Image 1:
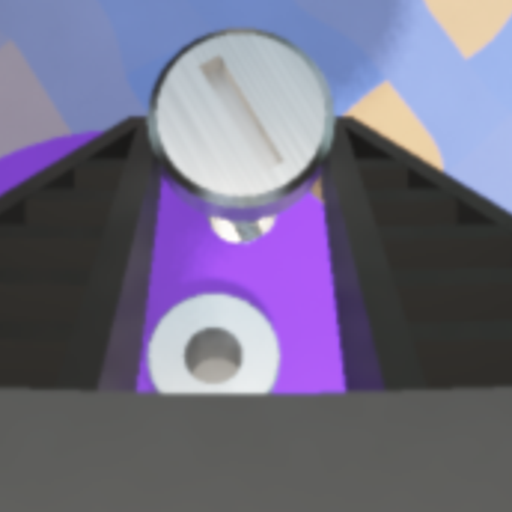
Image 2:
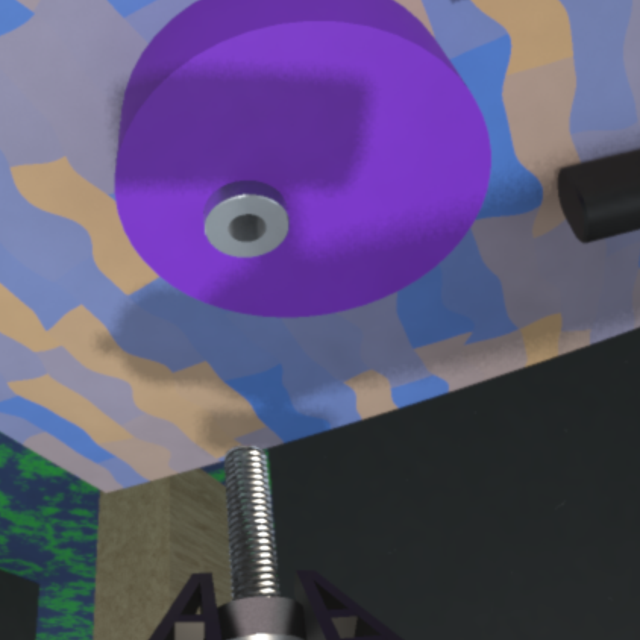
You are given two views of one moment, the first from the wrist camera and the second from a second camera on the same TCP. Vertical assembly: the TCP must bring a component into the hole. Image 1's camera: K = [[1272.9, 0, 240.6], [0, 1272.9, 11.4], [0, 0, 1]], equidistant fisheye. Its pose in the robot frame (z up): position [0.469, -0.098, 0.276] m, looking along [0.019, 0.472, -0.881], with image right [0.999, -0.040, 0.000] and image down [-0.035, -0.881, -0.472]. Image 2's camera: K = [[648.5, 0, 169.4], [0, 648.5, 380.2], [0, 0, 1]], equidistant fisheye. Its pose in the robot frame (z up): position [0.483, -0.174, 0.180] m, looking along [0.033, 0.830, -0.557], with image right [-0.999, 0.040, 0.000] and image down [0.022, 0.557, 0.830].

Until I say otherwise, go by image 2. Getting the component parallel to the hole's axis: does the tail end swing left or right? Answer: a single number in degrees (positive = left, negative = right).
1
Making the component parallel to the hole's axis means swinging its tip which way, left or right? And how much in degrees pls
right, 1°
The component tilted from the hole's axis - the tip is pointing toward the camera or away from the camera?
away
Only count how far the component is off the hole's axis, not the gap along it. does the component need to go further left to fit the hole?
no
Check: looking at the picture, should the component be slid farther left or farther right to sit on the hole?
Farther right
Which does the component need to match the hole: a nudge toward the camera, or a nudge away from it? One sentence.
It needs a nudge toward the camera.
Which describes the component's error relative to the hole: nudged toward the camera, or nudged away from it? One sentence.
It's nudged away from the camera.
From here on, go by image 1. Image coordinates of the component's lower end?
(241, 208)
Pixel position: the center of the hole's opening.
(213, 355)
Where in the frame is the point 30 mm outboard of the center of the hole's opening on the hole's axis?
(209, 316)
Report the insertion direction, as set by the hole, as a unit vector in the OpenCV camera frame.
[0.00, 0.47, 0.88]
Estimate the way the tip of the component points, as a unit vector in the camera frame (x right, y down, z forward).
[0.00, 0.35, 0.94]
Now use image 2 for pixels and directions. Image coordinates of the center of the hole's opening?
(247, 228)
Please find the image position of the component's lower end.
(244, 455)
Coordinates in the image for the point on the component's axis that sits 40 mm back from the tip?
(257, 619)
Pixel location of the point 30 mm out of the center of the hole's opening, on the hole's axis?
(256, 306)
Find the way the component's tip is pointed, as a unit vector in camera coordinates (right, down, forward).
[0.00, -0.75, 0.66]
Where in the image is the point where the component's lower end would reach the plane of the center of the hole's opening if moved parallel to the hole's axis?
(228, 239)
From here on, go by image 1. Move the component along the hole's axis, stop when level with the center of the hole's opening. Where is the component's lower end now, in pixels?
(241, 331)
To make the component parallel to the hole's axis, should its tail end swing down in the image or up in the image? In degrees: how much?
up, 8°
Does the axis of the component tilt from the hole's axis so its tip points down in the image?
no
